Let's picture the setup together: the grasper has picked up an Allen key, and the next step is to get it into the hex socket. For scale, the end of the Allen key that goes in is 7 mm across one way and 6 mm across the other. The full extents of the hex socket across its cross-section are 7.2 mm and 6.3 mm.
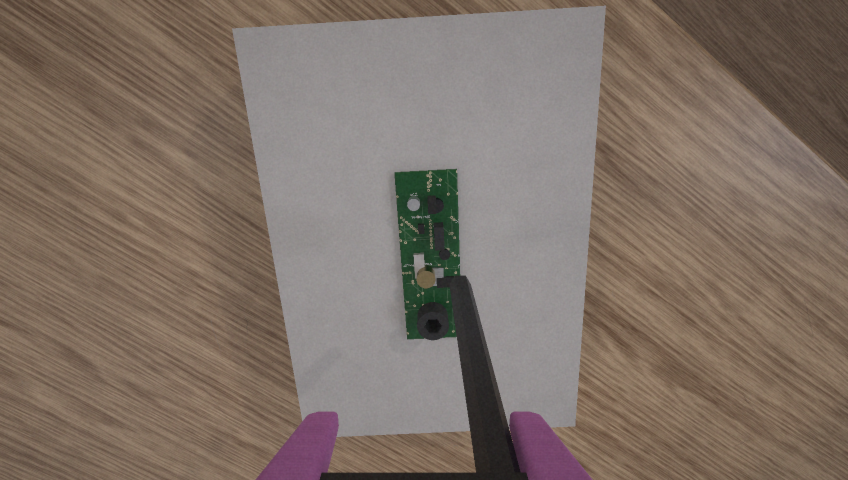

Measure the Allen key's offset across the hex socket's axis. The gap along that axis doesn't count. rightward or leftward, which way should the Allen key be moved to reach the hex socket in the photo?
leftward
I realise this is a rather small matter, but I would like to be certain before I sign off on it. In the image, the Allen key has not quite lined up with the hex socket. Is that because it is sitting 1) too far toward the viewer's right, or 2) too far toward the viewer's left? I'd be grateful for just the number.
1
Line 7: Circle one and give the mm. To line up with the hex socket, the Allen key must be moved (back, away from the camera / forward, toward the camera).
Back, away from the camera, 33.7 mm
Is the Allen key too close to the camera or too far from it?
Too close
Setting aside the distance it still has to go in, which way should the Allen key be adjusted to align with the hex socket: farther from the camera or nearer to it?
Farther
